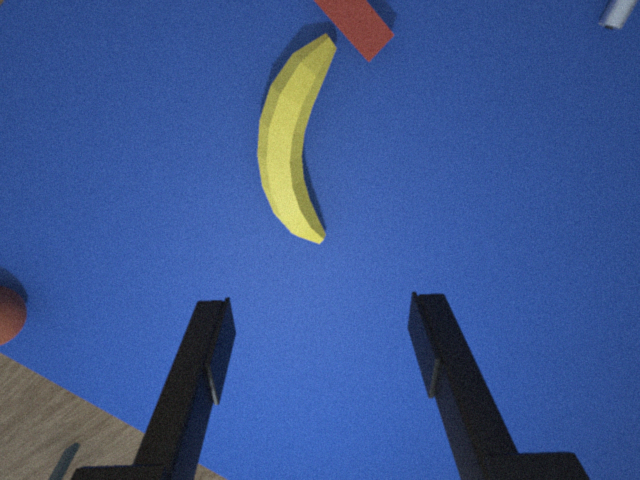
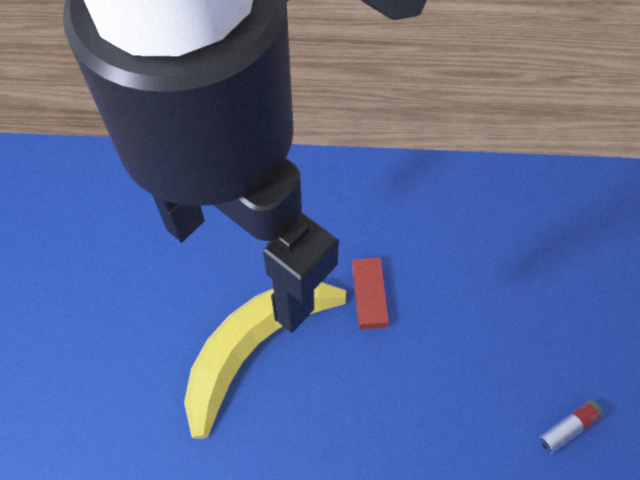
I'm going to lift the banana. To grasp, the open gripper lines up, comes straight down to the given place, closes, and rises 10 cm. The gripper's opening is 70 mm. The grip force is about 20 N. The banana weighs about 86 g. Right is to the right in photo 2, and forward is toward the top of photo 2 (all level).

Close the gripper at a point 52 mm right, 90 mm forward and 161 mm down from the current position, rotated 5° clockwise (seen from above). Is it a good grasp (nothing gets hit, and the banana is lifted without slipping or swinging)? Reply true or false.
false
